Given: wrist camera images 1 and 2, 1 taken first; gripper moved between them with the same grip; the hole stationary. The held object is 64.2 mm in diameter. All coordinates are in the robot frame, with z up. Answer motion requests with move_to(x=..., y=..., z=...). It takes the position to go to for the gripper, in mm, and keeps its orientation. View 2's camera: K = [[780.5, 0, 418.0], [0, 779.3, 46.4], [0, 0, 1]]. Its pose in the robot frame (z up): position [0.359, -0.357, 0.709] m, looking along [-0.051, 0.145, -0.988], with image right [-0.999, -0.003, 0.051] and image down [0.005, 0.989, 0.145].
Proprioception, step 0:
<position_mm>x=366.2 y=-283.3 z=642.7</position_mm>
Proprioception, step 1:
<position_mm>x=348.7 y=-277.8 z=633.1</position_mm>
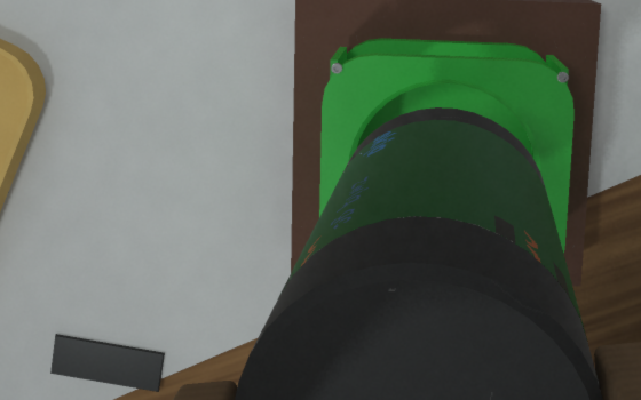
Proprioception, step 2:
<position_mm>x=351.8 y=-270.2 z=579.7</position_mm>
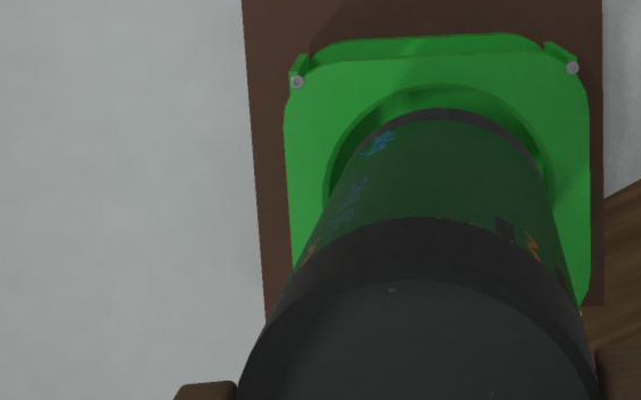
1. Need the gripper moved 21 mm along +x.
move_to(x=372.8, y=-270.2, z=579.7)
